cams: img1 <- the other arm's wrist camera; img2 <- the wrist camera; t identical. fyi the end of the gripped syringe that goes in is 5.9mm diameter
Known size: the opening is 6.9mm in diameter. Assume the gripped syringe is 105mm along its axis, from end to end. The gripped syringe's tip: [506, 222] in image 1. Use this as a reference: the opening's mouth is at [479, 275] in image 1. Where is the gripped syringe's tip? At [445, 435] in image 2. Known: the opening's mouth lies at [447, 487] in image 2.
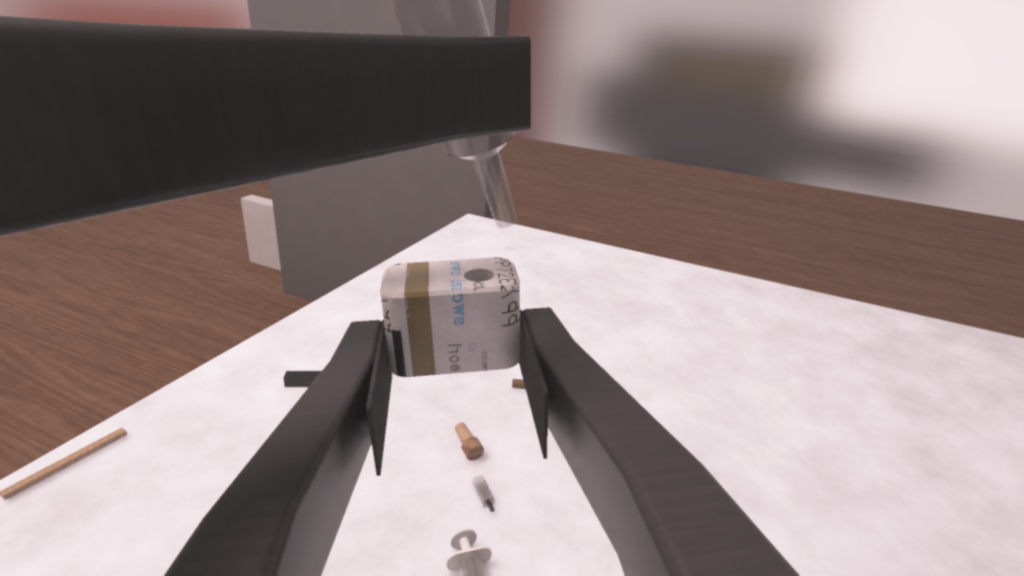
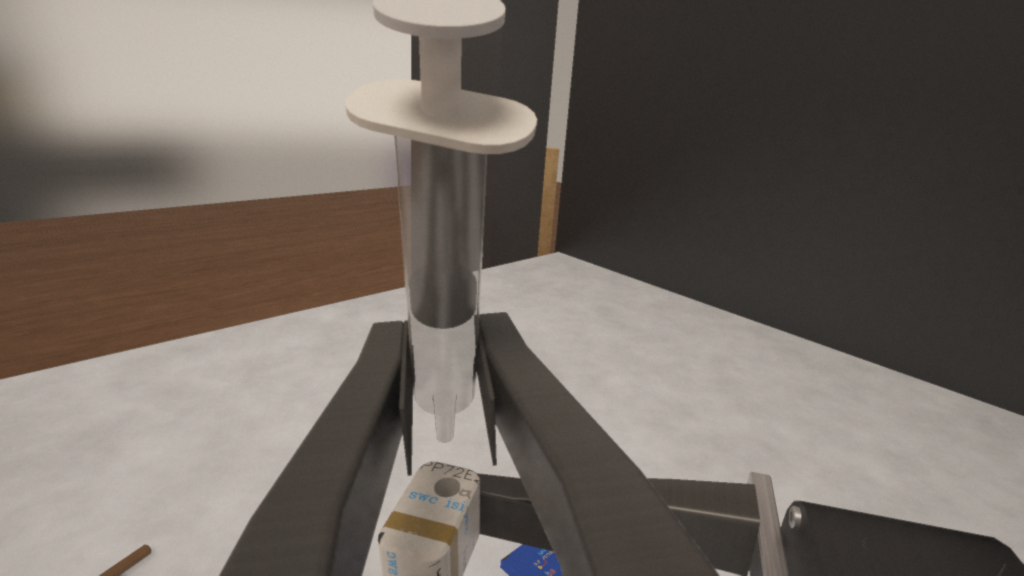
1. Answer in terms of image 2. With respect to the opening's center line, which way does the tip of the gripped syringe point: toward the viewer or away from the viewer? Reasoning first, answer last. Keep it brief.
If it were straight, the gripped syringe would be seen about 50° from end-on
It's seen about 33° from end-on
Its back end leans 50 - 33 = 17° toward the viewer, so its tip points away from the viewer
=> Away
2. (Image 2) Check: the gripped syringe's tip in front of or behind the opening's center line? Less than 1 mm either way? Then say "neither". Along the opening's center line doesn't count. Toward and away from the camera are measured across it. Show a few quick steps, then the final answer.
Image 2: tip at [445, 435], opening at [447, 487]
Image 1: tip at [506, 222], opening at [479, 275]
Let g be the gap along the axis, d the offset away from image 2's camera, and s the offset to the right in image 2
s ≈ -0.1 mm
In image 2 it looks 12.8 mm out along the axis: 0.71 g + 0.7 d = 12.8
In image 1 it looks 6.5 mm across the axis (right is positive): 0.9 d + 0.45 s = 6.5
Solving: g = 10.9 mm, d = 7.3 mm
=> Behind
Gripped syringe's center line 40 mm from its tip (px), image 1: [446, 31]
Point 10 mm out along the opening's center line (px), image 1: [477, 232]
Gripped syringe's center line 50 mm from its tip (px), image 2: [443, 296]
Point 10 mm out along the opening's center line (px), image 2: [446, 457]
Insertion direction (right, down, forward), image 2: [-0.03, 0.90, 0.43]
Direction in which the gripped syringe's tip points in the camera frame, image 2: [-0.07, 0.74, 0.67]
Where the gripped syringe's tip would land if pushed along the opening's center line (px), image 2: [446, 467]
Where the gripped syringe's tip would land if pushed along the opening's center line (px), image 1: [507, 267]
